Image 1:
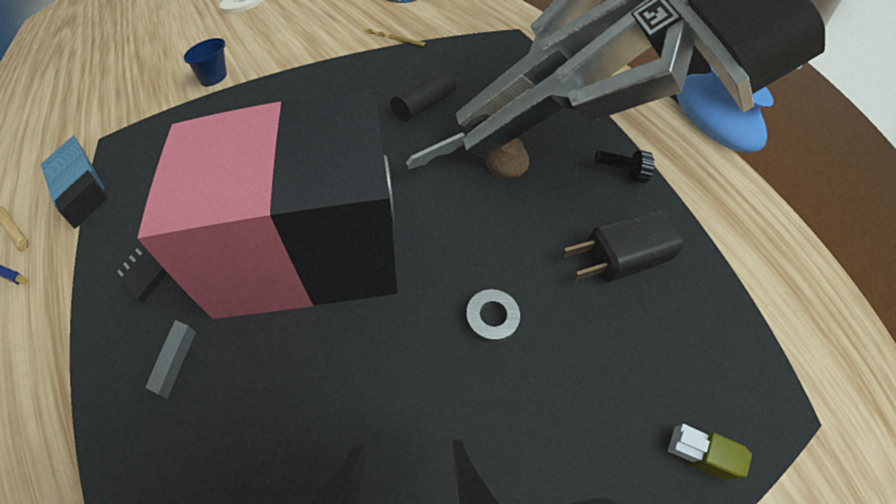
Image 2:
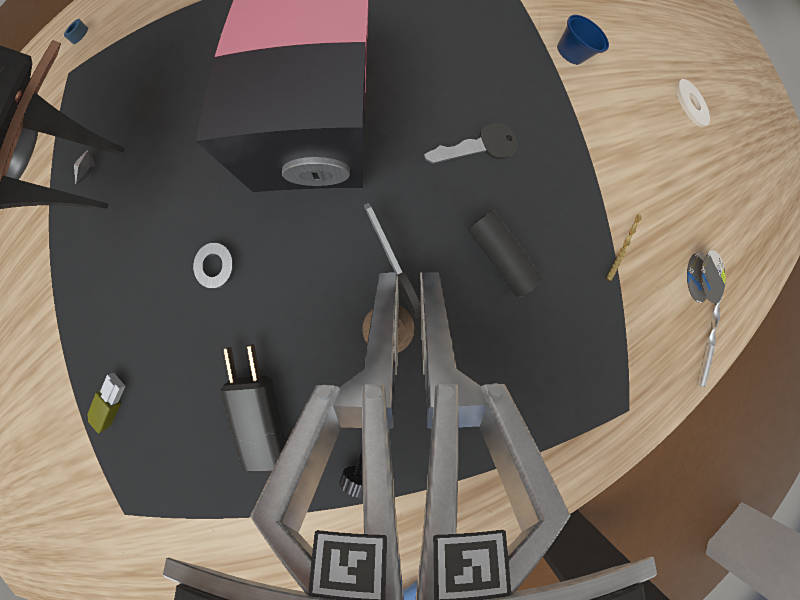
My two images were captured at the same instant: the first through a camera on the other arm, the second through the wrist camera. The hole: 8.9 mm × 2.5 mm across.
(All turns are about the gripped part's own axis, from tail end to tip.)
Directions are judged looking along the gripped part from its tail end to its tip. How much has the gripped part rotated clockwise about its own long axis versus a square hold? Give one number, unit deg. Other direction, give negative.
7
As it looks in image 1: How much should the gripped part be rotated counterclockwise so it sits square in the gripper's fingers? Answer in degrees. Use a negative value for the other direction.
-7
